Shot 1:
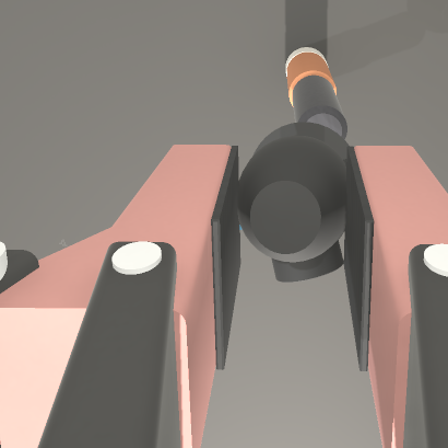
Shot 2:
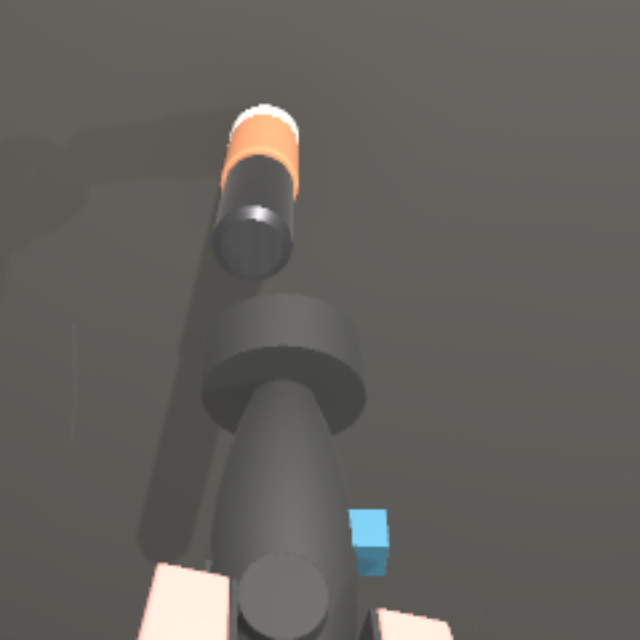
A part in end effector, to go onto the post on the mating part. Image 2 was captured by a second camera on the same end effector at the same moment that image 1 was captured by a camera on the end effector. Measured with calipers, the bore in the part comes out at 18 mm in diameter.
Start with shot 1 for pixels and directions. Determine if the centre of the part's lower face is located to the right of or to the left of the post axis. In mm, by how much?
7.1 mm left
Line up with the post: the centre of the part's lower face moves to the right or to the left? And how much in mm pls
7.1 mm right
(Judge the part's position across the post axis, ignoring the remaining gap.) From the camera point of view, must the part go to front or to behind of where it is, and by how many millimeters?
To behind, 3.5 mm
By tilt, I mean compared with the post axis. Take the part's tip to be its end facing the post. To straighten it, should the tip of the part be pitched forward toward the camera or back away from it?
The tip should be pitched forward toward the camera.
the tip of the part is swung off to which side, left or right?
right
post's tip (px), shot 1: [322, 132]
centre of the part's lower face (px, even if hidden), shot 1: [305, 174]
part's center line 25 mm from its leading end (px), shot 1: [300, 184]
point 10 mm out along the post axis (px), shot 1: [325, 144]
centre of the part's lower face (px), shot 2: [283, 345]
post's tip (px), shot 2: [251, 247]
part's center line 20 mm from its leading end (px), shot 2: [283, 444]
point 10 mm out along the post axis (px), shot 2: [249, 267]
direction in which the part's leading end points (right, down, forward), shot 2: [0.05, -0.68, 0.73]
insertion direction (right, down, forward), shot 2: [0.07, -0.36, 0.93]
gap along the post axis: 34.2 mm
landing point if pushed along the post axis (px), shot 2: [285, 265]
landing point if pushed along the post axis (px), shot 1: [298, 126]
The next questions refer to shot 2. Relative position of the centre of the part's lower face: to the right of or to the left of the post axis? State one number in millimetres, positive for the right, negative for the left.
7.2
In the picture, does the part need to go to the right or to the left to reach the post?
It needs to go to the left.
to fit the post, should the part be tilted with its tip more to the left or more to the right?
right
